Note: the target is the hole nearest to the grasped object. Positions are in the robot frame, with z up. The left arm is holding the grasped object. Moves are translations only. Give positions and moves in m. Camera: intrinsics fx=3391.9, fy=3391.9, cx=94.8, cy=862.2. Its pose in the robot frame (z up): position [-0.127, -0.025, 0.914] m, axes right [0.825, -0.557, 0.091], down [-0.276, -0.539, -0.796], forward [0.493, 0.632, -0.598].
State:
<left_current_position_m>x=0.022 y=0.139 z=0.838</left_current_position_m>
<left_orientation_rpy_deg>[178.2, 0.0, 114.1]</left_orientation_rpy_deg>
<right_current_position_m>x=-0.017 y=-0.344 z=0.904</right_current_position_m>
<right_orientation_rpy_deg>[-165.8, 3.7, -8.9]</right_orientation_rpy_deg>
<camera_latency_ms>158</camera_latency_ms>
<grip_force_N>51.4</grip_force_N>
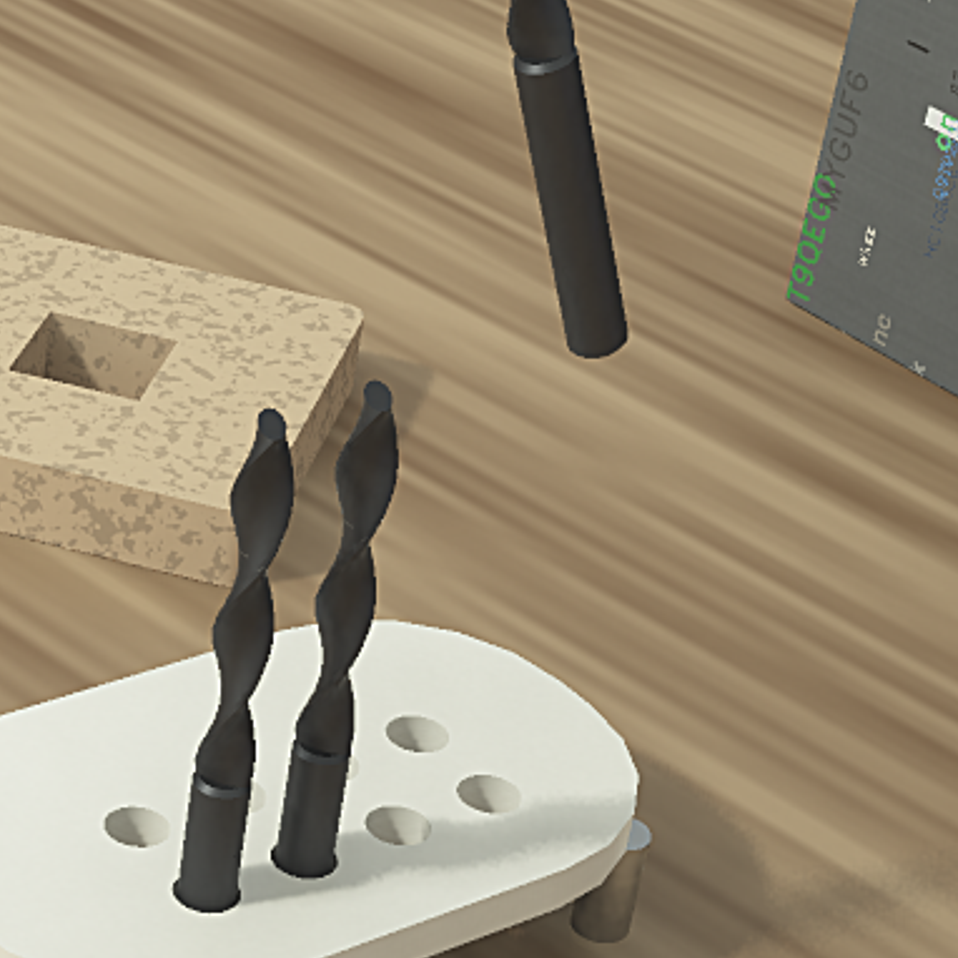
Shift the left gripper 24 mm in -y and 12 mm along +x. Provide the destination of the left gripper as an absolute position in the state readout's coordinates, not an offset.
x=0.034 y=0.115 z=0.838
